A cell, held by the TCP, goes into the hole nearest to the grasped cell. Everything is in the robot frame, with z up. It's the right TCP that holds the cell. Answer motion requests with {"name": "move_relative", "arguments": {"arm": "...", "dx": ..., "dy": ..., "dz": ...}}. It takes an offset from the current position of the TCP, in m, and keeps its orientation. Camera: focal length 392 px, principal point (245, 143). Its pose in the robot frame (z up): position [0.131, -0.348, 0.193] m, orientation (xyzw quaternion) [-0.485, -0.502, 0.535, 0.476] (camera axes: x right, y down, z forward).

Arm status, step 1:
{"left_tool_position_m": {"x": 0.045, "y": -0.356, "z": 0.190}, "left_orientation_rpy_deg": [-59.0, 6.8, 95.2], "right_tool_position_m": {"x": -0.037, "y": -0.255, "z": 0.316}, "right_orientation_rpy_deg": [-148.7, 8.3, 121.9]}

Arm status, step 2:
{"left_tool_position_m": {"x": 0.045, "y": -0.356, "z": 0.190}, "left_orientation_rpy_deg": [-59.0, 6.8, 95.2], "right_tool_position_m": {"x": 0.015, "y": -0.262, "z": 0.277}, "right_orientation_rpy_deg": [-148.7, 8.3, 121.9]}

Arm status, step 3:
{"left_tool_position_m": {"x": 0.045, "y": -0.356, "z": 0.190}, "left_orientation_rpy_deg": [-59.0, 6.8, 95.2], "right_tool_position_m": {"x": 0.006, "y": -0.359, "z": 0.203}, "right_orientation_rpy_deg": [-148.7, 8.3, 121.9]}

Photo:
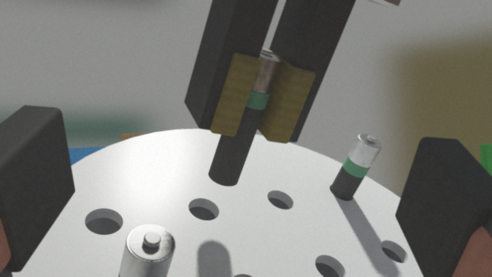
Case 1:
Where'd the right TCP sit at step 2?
{"x": 0.015, "y": -0.262, "z": 0.277}

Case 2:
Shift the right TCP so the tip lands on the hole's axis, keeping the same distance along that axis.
{"name": "move_relative", "arguments": {"arm": "right", "dx": 0.002, "dy": -0.003, "dz": 0.000}}

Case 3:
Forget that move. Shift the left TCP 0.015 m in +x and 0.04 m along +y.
{"name": "move_relative", "arguments": {"arm": "left", "dx": 0.015, "dy": 0.040, "dz": 0.000}}
